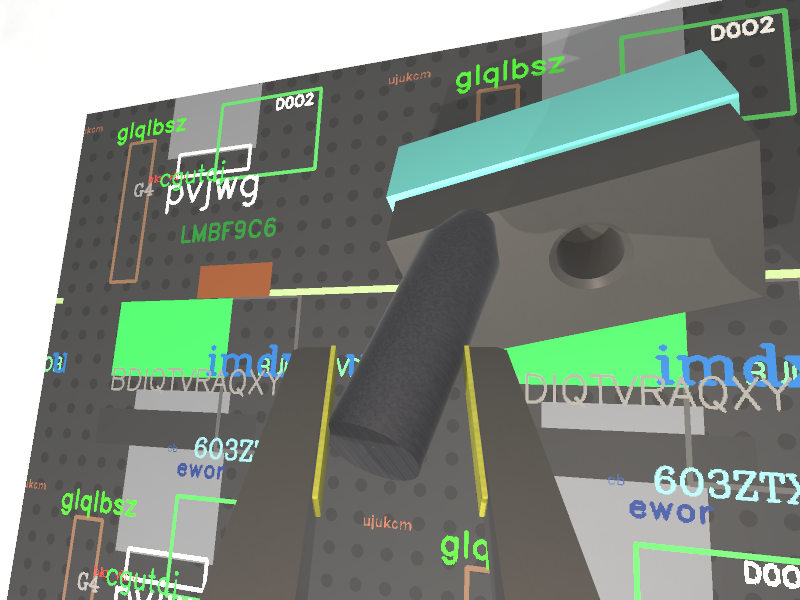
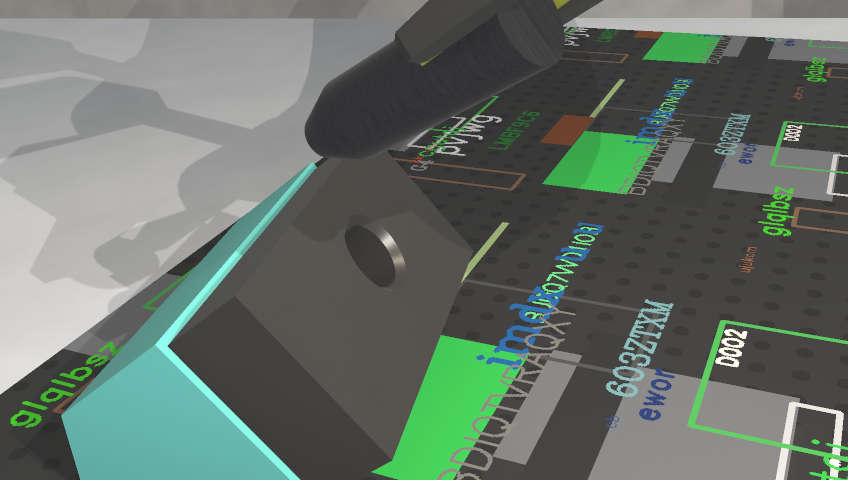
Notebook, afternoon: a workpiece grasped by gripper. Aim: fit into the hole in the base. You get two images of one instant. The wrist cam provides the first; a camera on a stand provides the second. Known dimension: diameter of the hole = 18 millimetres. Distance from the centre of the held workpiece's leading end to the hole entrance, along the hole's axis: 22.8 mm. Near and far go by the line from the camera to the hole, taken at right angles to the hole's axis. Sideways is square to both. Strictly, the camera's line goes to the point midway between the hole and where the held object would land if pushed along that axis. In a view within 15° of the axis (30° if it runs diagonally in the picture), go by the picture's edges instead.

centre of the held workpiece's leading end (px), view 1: (474, 226)
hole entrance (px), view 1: (590, 256)
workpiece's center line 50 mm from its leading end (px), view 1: (388, 414)
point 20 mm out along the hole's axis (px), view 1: (601, 303)
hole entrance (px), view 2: (376, 252)
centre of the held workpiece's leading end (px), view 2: (323, 135)
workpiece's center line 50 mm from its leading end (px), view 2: (496, 36)
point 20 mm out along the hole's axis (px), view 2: (435, 210)
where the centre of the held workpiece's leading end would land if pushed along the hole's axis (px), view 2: (252, 193)
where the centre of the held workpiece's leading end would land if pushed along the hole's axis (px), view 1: (475, 177)

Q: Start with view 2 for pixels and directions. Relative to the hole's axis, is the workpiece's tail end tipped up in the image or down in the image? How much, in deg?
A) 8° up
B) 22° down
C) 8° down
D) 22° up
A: C

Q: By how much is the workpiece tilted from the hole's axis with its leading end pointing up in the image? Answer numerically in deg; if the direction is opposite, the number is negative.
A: 8

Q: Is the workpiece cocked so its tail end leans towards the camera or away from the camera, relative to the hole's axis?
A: towards

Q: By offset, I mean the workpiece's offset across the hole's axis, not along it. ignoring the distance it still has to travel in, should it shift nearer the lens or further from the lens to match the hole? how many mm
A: further from the lens, 27.1 mm

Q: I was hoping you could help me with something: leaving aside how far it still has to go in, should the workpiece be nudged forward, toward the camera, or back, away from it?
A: back

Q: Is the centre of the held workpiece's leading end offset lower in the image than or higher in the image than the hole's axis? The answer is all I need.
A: higher
